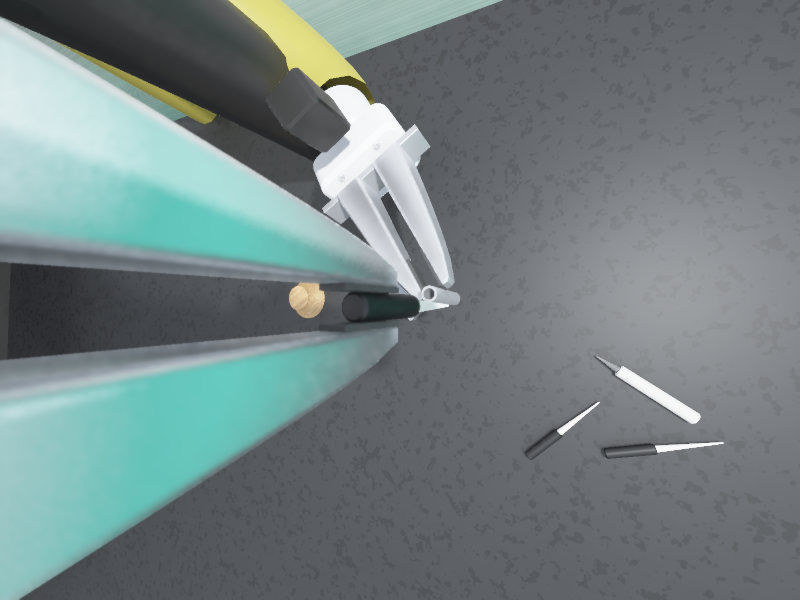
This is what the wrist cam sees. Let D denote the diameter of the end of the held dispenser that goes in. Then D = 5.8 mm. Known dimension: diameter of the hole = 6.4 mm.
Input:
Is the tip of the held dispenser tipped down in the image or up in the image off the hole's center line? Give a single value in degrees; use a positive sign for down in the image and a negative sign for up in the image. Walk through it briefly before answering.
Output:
Tip at (447, 305)
50 mm back along its center line: (408, 306)
If it were straight, that would be at (410, 301)
The difference has a component of 5.6 px down in the image
At about 2.55 px/mm, that's 5.6 / 2.55 = 2.2 mm
Its back end leans asin(2.2 / 50) = 3° that way, so its tip points up in the image
Final answer: -3
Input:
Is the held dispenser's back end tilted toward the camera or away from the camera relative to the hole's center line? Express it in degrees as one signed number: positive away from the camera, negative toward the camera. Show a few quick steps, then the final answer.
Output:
If it were straight, the held dispenser would be seen about 17° from end-on
It's seen about 18° from end-on
Its back end leans 18 - 17 = 1° away from the camera, so its tip points toward the camera
Final answer: 1
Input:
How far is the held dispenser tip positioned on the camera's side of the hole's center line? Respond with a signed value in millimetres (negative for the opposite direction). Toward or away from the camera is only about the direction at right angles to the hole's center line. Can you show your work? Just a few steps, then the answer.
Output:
Tip at (447, 305), hole at (429, 293)
Gap along the axis ≈ 1.5 mm
Pushed straight in, it lands at (448, 305)
Its miss has a component of 21.2 px toward the camera
Scale that way ≈ 1.78 px/mm
Offset = 21.2 / 1.78 = 11.9 mm
Final answer: 11.9
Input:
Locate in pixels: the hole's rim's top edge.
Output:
(430, 288)
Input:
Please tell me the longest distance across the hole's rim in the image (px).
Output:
12 px
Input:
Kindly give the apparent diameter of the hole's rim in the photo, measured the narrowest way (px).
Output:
11 px
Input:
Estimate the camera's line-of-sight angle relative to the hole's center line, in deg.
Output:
20 degrees
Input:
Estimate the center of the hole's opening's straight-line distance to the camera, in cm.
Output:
18.3 cm
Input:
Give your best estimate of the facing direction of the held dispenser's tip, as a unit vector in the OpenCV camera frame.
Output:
[0.44, 0.01, 0.90]
